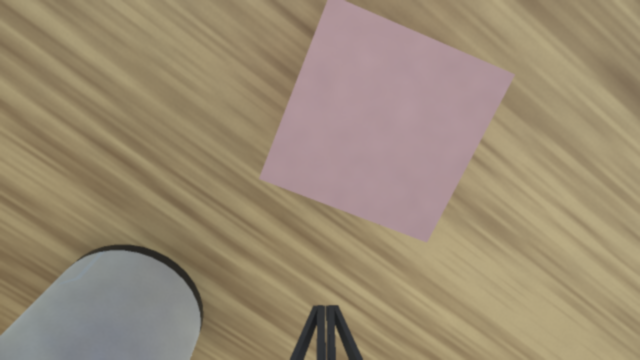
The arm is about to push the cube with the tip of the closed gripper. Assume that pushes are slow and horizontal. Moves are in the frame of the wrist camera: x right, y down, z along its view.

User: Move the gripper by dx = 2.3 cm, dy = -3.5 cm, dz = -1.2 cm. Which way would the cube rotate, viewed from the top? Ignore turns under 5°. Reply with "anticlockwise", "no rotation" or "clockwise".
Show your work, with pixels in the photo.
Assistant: The push goes from (325, 312) to (411, 194).
In the photo, it goes mostly up.
The center of mass is at (373, 110). Projected to the push's height, it's at (376, 117).
The push's line passes right of the center of mass.
Pushing up, right of the center of mass, turns it counterclockwise.
Answer: anticlockwise
